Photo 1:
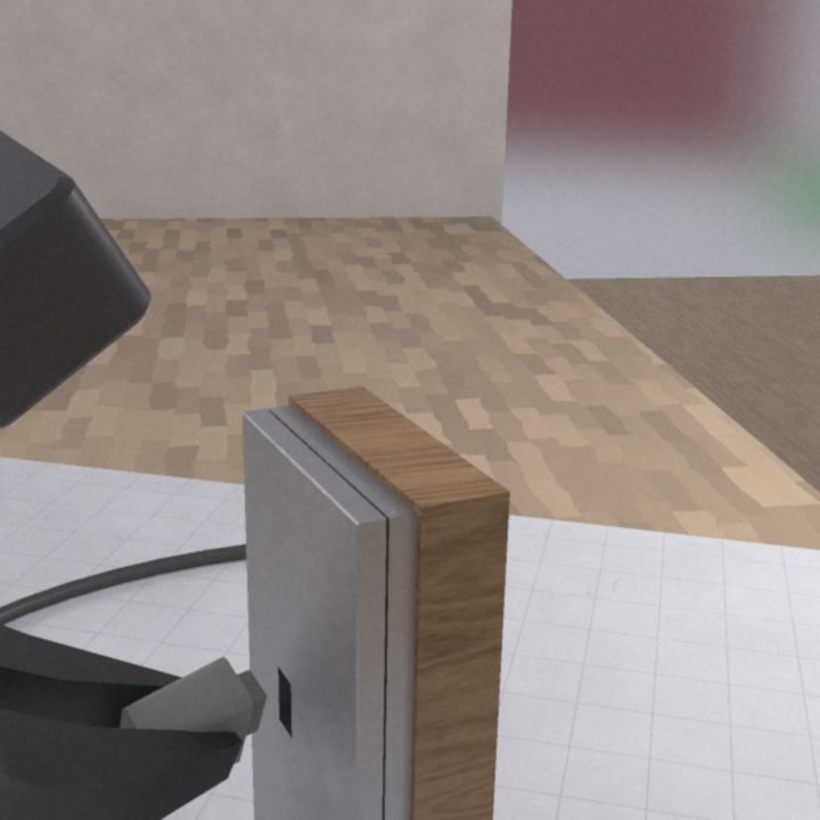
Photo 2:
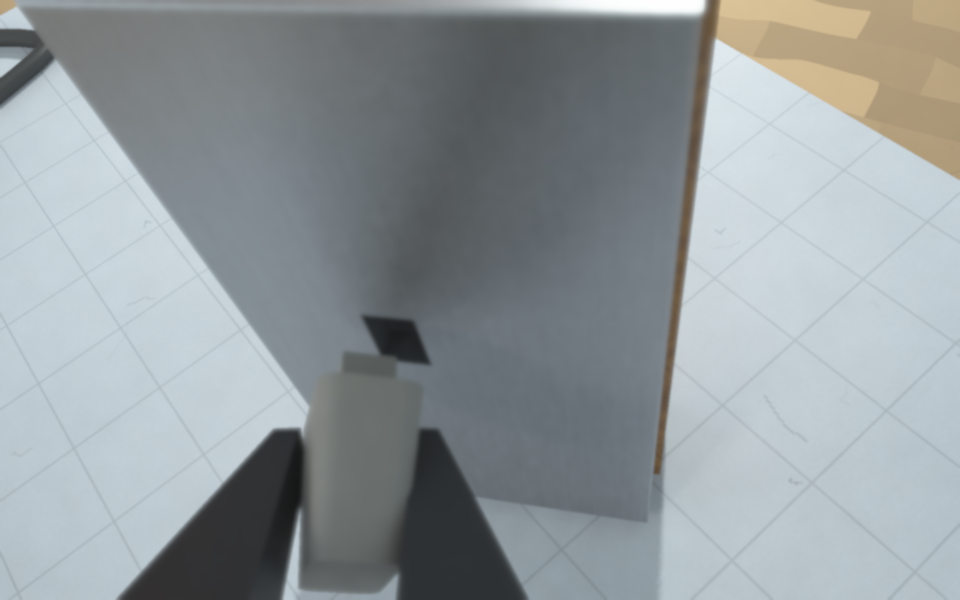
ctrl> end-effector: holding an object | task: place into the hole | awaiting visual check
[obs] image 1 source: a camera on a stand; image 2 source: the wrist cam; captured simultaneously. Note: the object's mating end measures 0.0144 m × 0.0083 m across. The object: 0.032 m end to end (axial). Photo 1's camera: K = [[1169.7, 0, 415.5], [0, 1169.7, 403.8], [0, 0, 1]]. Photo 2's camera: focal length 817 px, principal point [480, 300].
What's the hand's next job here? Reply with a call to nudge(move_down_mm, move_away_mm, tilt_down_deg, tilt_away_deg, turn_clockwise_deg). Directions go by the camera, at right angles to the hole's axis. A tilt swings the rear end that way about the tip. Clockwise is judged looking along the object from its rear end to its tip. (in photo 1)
nudge(2.2, -3.5, -9, 8, -24)
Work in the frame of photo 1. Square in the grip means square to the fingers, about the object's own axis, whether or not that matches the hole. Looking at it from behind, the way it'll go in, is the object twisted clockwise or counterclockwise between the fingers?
clockwise
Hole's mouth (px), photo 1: [284, 702]
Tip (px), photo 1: [254, 700]
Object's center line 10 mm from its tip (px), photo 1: [217, 715]
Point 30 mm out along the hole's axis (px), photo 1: [160, 733]
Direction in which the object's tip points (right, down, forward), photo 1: [0.79, -0.23, 0.57]
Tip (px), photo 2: [363, 372]
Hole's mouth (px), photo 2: [397, 341]
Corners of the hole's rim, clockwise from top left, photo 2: [359, 314], [414, 320], [432, 365], [382, 360]
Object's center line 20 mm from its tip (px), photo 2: [353, 495]
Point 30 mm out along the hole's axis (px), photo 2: [345, 521]
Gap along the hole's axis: 6.2 mm
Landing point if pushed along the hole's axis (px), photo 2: [373, 339]
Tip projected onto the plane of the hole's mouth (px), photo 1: [278, 694]
